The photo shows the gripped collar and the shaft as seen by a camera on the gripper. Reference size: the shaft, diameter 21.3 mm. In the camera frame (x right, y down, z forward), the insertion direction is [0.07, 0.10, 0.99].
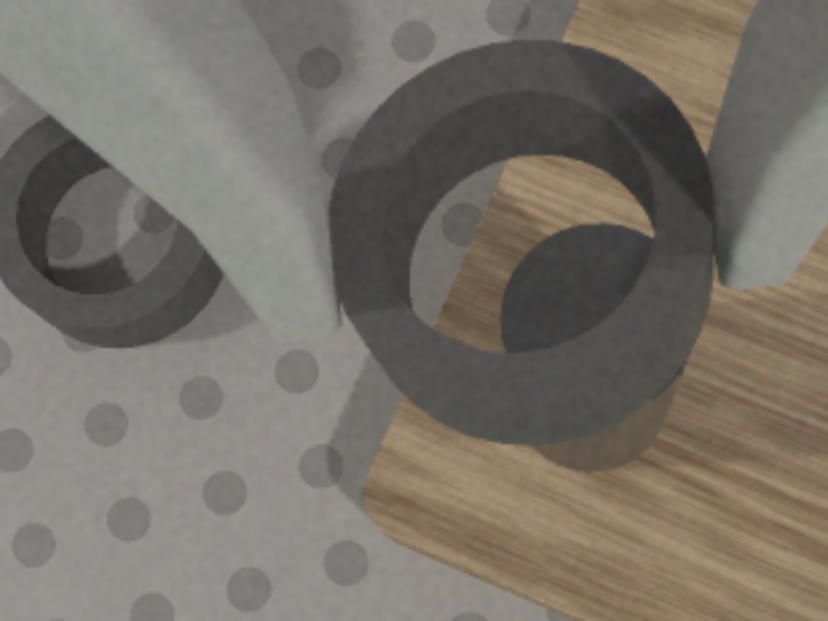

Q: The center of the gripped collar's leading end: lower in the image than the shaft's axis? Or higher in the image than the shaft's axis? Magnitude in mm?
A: 2 mm lower

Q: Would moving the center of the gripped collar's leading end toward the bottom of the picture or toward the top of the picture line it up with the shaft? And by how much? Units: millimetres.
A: 2 mm up

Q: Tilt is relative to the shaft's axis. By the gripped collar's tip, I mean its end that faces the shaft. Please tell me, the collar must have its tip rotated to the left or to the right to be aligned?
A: To the left.

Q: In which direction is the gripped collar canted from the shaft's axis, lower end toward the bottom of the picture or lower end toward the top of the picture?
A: down

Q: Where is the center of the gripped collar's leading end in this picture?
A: [533, 273]

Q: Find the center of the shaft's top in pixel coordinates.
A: [598, 318]

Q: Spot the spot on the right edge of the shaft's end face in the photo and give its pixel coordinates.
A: [697, 316]

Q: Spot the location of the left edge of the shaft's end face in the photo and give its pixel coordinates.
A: [500, 320]

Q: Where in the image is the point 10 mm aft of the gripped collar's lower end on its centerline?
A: [520, 232]

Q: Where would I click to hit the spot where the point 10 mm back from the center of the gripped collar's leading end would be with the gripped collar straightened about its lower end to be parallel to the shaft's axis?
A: [531, 241]

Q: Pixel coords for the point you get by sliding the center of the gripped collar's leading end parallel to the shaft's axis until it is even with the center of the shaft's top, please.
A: [537, 339]
